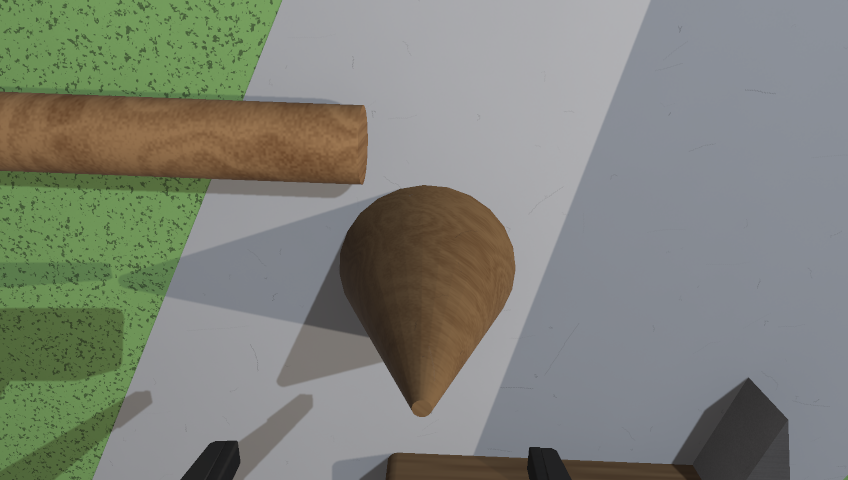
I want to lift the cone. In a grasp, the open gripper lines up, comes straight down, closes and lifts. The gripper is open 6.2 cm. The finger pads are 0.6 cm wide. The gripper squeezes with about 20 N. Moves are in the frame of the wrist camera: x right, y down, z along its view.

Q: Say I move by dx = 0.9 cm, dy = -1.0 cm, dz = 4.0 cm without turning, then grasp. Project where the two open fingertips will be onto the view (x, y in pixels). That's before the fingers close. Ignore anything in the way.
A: (318, 361) and (531, 365)

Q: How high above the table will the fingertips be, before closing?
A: 7.1 cm

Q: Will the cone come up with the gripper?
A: Yes.

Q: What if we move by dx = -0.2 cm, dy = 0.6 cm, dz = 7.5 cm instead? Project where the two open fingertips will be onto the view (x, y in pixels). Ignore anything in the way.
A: (306, 386) and (480, 389)
